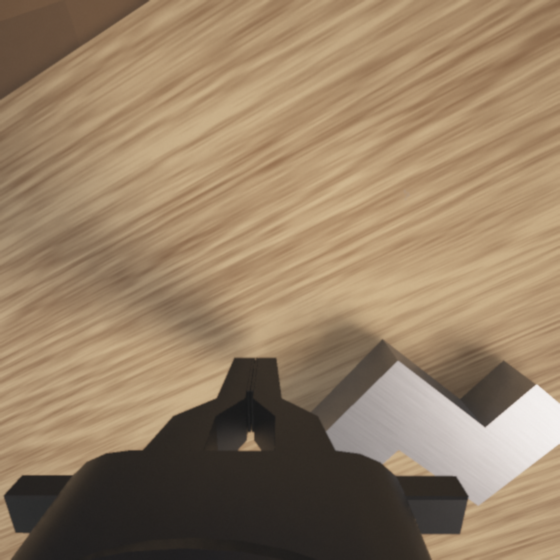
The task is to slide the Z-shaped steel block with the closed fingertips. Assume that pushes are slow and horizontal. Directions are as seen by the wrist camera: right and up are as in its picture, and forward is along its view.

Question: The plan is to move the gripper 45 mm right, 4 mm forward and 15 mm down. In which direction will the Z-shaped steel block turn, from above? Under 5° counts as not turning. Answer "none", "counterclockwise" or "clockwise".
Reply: none
